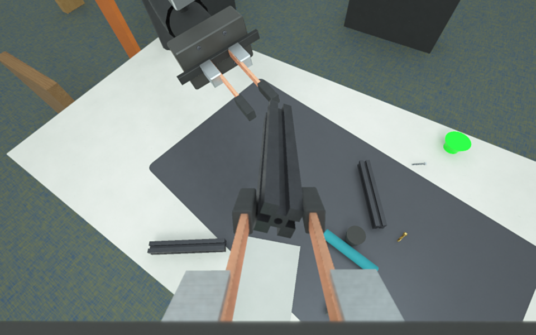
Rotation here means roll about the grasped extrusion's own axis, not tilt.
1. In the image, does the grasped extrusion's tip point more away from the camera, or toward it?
Away
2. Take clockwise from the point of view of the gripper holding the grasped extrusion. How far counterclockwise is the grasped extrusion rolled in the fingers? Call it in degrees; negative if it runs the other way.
-19.0
